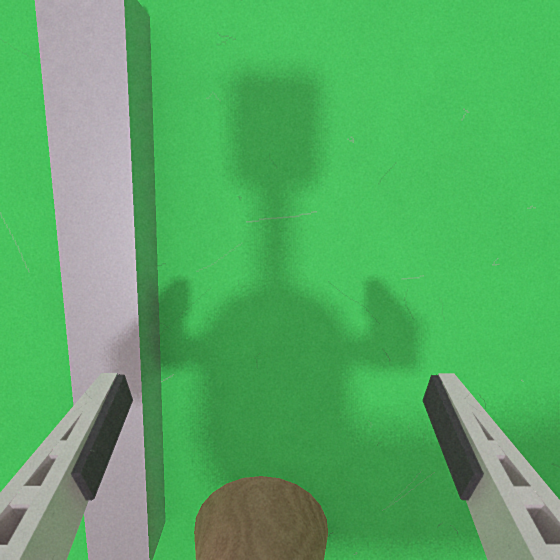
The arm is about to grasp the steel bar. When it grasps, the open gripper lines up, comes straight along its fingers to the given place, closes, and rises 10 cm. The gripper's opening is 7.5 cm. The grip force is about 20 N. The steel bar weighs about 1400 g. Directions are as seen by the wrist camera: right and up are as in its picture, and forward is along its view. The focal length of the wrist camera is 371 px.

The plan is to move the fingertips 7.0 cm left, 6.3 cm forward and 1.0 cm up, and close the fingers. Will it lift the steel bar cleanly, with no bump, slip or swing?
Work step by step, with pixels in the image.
Open fingertips: (25, 321) and (202, 321)
Their height above the table: 1.5 cm
Way in: clear.
The fingers overlap it by 1.3 cm from their tips.
Width at the pads: 2.8 cm
Once gripped, the pads press on it head-on.
Weight: about 1400 g
Center of mass: (116, 319)
The pads can hold that.
Answer: Yes.
